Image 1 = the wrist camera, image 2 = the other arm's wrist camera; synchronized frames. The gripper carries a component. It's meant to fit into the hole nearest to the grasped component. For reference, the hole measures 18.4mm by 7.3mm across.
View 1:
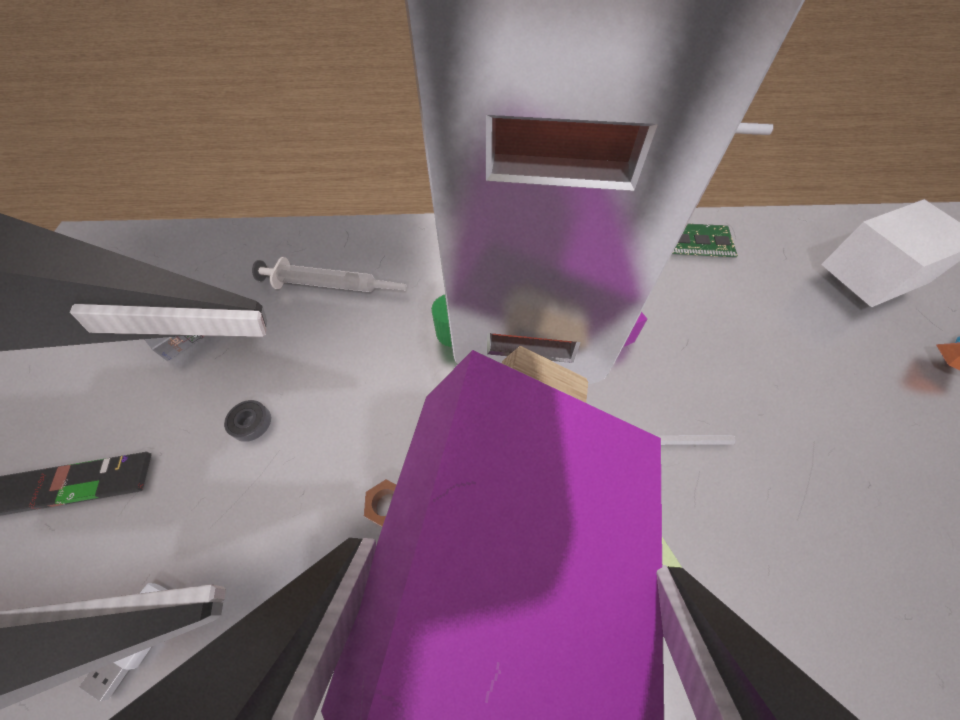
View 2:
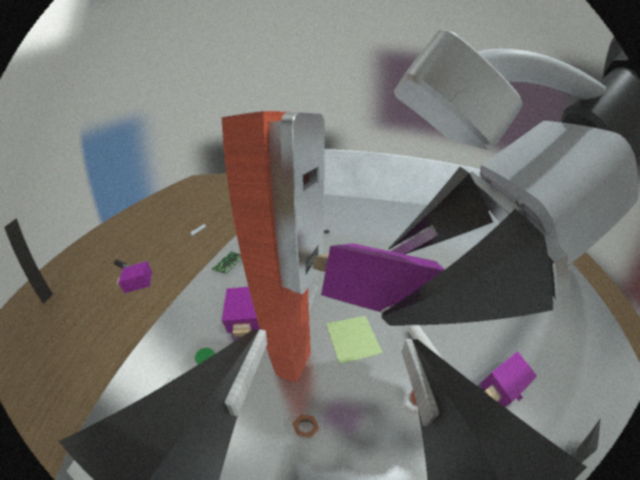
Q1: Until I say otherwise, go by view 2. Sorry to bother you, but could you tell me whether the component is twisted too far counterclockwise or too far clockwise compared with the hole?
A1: Clockwise
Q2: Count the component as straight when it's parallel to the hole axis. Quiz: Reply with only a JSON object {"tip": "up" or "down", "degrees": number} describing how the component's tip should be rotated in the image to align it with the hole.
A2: {"tip": "down", "degrees": 2}
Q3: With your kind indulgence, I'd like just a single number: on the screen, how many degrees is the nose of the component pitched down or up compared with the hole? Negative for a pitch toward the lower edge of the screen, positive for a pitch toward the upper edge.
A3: +2°
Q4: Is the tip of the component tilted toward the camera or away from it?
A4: away
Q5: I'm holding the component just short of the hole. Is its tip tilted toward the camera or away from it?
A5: Away from the camera.
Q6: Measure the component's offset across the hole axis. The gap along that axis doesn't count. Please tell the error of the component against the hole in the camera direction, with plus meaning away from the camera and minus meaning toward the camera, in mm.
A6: +4.5 mm
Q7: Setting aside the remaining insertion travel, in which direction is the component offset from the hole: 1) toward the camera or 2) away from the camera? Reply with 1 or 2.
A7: 2
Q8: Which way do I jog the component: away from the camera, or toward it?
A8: toward
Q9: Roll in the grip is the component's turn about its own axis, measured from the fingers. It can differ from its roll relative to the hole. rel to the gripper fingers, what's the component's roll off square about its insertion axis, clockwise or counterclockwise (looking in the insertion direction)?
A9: clockwise
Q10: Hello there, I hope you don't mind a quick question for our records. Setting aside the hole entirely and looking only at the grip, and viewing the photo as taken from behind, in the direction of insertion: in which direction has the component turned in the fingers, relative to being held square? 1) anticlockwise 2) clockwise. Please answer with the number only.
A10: 2
